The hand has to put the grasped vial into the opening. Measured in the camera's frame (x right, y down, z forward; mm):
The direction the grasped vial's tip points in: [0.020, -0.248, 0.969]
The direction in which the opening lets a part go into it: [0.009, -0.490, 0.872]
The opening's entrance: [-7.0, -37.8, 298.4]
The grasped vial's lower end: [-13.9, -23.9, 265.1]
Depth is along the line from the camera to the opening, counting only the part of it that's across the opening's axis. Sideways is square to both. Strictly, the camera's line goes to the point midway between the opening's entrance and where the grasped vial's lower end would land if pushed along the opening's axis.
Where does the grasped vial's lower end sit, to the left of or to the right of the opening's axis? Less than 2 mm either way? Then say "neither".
Left
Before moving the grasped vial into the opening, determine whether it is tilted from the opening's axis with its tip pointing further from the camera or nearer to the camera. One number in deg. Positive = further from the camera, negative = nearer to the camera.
15
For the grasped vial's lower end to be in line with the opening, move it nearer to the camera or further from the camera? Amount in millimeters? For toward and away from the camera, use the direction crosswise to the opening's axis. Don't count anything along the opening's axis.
Further, 3.4 mm
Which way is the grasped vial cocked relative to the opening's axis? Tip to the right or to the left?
Right
